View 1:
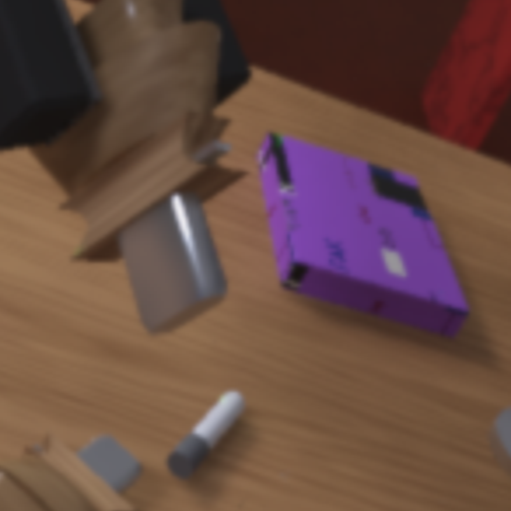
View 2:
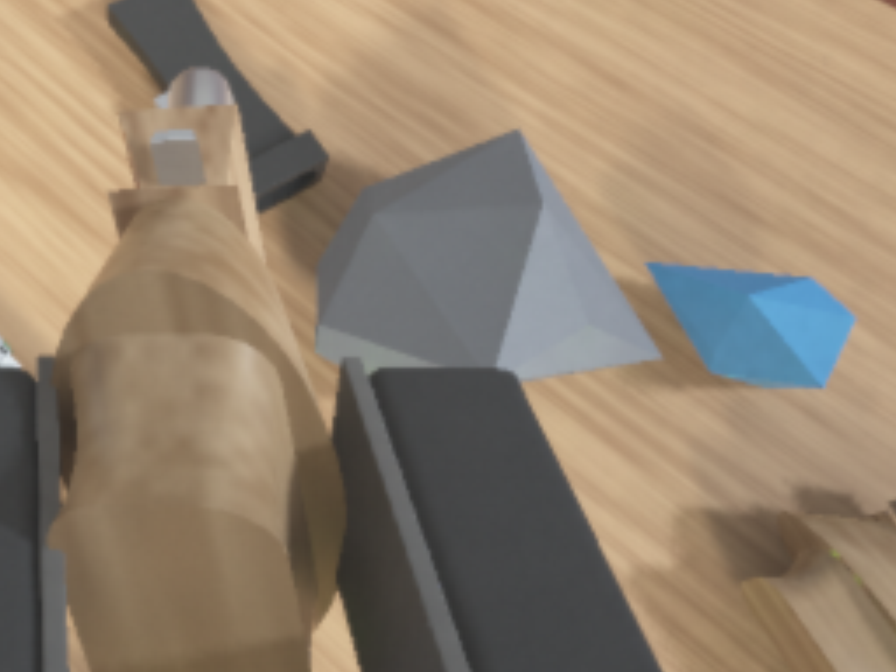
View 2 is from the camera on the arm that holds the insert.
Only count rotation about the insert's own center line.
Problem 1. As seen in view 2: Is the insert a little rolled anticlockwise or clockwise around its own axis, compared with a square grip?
anticlockwise
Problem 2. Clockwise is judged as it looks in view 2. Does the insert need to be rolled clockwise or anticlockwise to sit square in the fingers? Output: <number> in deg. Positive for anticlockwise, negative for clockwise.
-12.6
